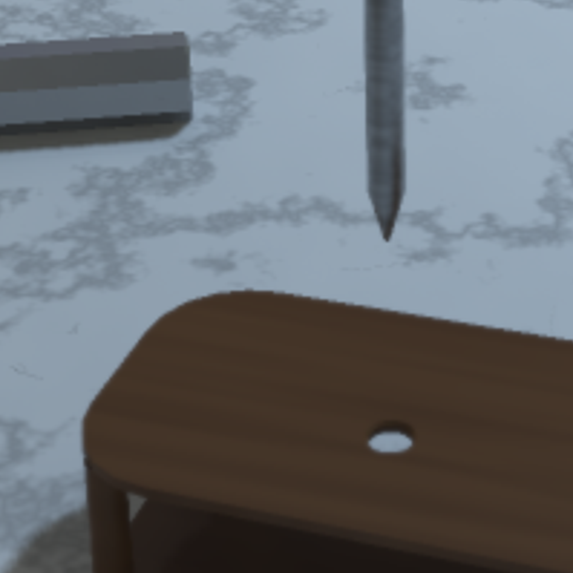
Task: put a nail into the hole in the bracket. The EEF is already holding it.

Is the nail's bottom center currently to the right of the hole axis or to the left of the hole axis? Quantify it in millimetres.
0 mm
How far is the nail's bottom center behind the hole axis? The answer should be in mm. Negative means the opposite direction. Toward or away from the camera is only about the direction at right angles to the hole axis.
0
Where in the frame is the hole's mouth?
(390, 436)
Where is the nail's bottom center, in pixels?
(387, 239)
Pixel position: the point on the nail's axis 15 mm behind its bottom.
(385, 123)
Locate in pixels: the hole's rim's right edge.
(412, 435)
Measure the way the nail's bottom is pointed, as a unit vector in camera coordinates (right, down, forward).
[0.01, 0.94, 0.34]
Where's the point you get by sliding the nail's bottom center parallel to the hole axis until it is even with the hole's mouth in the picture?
(390, 438)
